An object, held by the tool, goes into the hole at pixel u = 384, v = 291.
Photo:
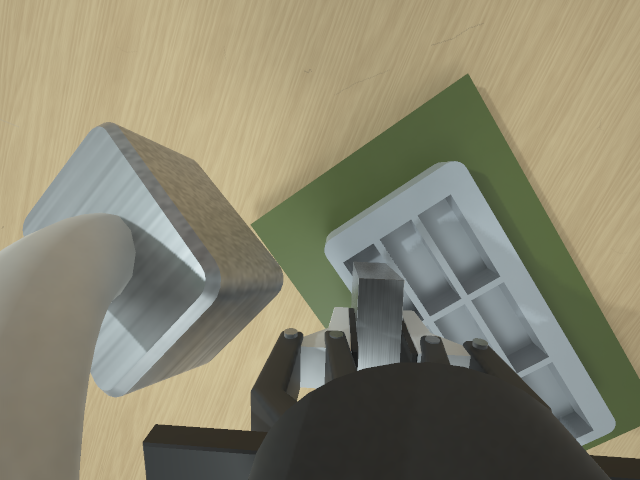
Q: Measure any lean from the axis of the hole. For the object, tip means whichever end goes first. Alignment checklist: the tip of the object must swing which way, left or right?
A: right
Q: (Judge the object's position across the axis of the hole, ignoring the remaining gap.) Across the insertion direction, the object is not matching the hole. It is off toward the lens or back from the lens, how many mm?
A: Back from the lens, 4.0 mm.
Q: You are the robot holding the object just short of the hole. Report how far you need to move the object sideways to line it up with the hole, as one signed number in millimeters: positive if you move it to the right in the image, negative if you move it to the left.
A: +10.8 mm
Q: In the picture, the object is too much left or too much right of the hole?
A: Too much left
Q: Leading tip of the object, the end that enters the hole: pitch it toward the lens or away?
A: Toward the lens
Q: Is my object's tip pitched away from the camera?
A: Yes.
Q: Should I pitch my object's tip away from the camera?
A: No.
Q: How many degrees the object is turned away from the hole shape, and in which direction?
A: 36° clockwise
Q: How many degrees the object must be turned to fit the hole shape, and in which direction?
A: 36° counterclockwise
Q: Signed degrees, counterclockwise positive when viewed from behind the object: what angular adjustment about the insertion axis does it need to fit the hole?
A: +36
